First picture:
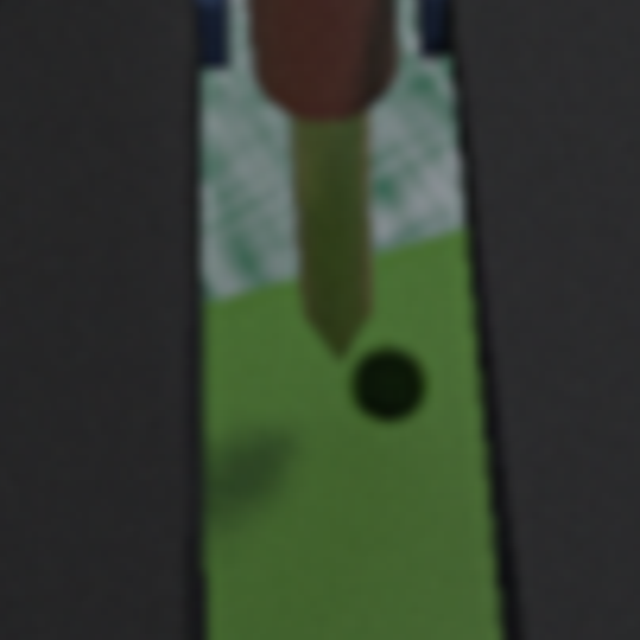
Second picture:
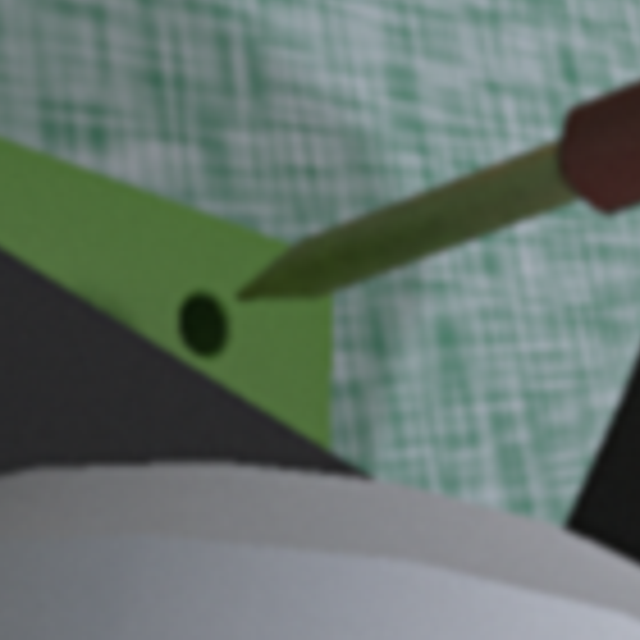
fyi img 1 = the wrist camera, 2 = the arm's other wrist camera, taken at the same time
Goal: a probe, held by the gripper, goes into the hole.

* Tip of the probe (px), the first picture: (339, 355)
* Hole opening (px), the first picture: (387, 383)
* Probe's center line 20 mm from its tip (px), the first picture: (332, 205)
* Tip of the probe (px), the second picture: (238, 296)
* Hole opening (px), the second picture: (205, 324)
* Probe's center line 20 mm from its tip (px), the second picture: (426, 224)
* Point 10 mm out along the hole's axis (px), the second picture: (293, 290)
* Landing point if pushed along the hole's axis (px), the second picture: (171, 321)
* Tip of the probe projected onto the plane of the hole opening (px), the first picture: (342, 406)
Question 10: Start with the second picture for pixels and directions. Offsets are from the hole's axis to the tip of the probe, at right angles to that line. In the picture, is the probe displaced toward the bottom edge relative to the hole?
No
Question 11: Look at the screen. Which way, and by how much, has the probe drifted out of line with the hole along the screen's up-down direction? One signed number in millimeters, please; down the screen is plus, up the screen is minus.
-1.2 mm
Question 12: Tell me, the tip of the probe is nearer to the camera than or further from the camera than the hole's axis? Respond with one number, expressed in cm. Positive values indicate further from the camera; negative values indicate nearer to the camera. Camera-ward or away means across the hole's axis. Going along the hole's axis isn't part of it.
-0.36
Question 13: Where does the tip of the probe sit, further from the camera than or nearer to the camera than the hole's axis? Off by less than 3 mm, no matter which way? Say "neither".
Nearer
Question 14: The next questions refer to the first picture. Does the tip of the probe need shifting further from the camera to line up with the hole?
Yes
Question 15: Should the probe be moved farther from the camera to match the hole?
Yes
